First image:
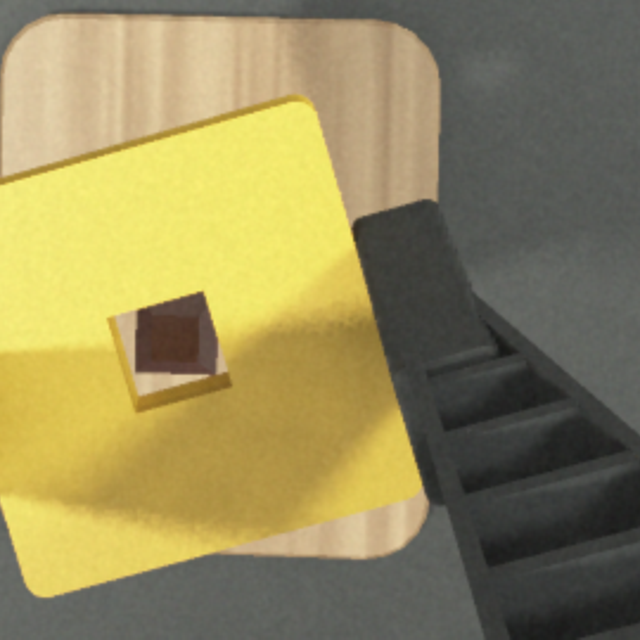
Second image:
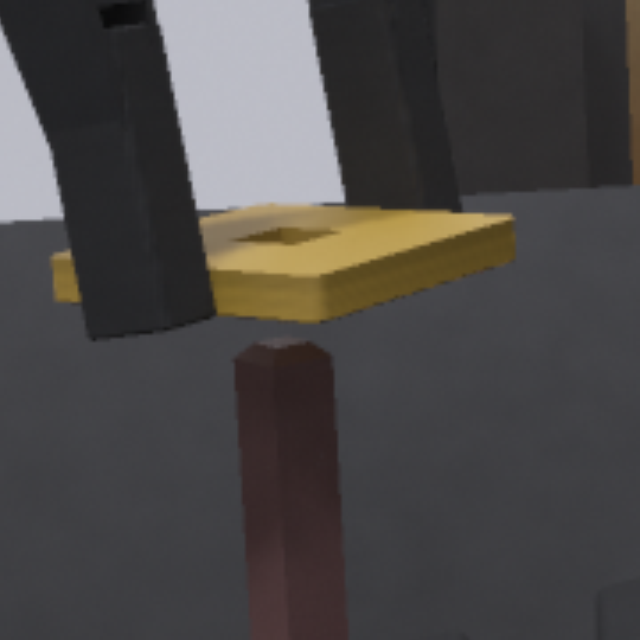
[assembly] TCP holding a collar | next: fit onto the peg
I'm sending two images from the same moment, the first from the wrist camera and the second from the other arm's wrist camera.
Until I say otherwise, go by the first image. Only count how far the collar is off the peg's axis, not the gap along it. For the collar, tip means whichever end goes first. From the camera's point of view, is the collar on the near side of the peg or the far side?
The near side.
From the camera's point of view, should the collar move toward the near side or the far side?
Toward the far side.
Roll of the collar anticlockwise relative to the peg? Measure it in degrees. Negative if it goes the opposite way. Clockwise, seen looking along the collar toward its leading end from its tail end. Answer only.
17.5
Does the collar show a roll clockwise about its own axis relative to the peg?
No
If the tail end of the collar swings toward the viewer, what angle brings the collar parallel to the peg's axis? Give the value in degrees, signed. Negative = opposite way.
0.4
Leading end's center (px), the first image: (171,336)
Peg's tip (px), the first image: (175,338)
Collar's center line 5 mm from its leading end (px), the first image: (169,350)
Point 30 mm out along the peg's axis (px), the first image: (160,428)
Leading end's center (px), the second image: (290,279)
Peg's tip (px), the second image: (282,341)
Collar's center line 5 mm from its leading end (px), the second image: (287,241)
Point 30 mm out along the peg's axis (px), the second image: (268,112)
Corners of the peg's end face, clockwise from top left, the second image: (253,342), (287,335), (310,341), (276,348)
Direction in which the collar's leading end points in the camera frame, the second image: [0.05, 0.99, 0.13]
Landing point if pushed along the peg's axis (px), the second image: (294,344)
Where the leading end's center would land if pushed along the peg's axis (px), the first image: (175,314)
